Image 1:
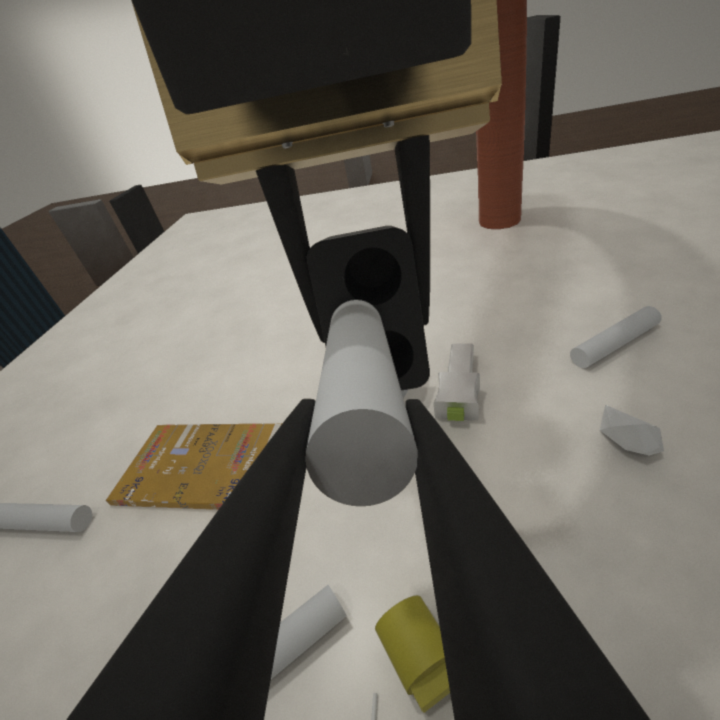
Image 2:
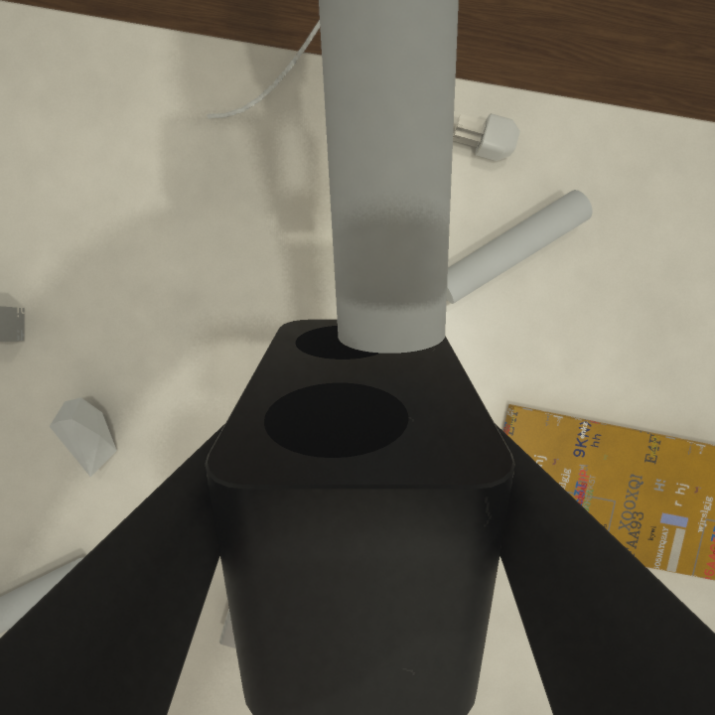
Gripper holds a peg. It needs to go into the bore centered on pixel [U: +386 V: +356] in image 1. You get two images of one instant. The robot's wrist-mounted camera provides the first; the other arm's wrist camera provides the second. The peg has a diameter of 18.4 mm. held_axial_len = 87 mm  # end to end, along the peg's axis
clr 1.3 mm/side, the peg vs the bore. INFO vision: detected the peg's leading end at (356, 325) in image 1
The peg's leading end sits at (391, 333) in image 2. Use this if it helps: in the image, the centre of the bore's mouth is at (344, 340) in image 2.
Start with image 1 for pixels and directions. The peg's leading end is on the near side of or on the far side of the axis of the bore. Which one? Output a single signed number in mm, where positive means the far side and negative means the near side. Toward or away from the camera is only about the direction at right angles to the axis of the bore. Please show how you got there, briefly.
Image 1: tip at (356, 325), bore at (386, 356)
Image 2: tip at (391, 333), bore at (344, 340)
Let g be the gap along the axis, d the offset away from image 1's camera, and s the offset to the right in image 1
s ≈ -11.0 mm
In image 1 it looks -12.6 mm out along the axis: 0.32 g + 0.94 d + 0.1 s = -12.6
In image 2 it looks 1.0 mm out along the axis: 0.94 g + 0.34 d + 0.06 s = 1.0
Solving: g = 7.1 mm, d = -14.6 mm
=> -14.6
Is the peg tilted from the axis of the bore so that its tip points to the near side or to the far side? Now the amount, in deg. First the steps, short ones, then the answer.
Tip at (356, 325)
50 mm back along its center line: (358, 376)
If it were straight, that would be at (350, 374)
The difference has a component of 1.9 px to the far side
At about 3.78 px/mm, that's 1.9 / 3.78 = 0.5 mm
Its tail end leans asin(0.5 / 50) = 1° that way, so its tip points to the near side
=> near side, 1 degree
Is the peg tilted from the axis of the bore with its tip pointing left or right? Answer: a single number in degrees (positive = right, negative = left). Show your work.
Tip at (356, 325)
50 mm back along its center line: (358, 376)
If it were straight, that would be at (350, 374)
The difference has a component of 7.6 px right
At about 4.04 px/mm, that's 7.6 / 4.04 = 1.9 mm
Its tail end leans asin(1.9 / 50) = 2° that way, so its tip points left
=> -2
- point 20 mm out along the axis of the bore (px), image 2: (342, 245)
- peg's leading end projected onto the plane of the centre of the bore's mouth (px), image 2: (389, 371)
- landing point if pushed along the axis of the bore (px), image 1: (356, 320)
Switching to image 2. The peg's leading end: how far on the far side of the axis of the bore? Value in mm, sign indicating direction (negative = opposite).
-15.9
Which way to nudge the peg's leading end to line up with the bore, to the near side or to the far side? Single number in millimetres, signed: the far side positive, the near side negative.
15.9
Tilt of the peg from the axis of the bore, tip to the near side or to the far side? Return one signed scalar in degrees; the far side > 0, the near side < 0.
-1
